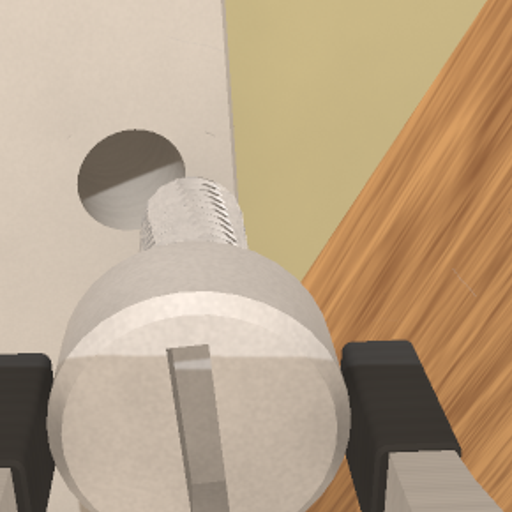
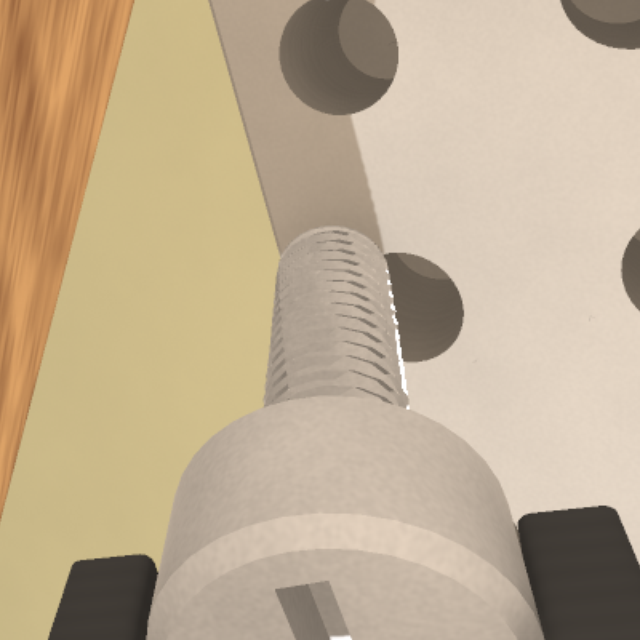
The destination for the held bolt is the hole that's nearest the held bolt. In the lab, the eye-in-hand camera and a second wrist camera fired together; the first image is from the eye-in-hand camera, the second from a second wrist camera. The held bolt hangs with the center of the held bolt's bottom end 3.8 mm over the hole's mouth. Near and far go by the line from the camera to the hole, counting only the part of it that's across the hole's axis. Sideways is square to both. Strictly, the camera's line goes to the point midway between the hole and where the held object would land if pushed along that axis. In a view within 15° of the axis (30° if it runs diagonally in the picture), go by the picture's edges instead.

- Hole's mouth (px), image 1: (132, 181)
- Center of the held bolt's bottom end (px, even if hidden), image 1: (192, 224)
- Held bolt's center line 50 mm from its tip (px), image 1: (196, 341)
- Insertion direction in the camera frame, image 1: [-0.28, -0.64, 0.71]
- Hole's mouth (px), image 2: (403, 308)
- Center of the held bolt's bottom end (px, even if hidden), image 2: (332, 272)
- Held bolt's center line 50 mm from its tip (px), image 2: (337, 479)
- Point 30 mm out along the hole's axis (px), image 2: (365, 389)
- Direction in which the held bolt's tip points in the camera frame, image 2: [0.10, -0.38, 0.92]
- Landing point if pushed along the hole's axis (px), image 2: (337, 265)
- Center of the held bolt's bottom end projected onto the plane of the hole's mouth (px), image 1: (187, 215)
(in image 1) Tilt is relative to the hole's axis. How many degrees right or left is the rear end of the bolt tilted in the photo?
9° left.
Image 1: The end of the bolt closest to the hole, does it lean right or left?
It leans right.
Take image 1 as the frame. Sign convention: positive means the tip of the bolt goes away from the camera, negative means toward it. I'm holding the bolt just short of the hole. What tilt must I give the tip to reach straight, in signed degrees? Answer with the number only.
-15
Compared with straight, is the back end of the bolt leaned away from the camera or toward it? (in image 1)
Toward the camera
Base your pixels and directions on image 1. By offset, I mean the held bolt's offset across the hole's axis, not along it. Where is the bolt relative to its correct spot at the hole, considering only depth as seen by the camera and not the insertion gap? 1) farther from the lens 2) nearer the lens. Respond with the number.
1
